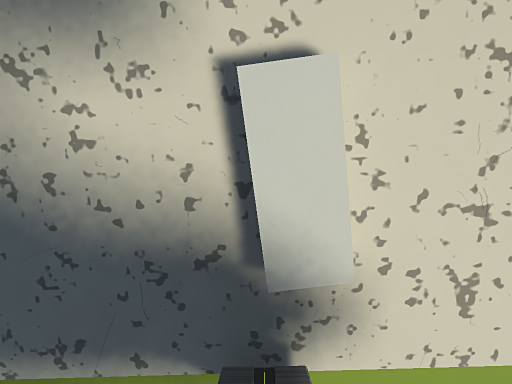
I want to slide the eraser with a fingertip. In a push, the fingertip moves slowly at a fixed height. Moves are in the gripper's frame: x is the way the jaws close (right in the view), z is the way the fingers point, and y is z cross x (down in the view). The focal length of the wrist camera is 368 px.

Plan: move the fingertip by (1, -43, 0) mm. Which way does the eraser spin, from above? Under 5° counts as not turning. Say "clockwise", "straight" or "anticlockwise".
clockwise
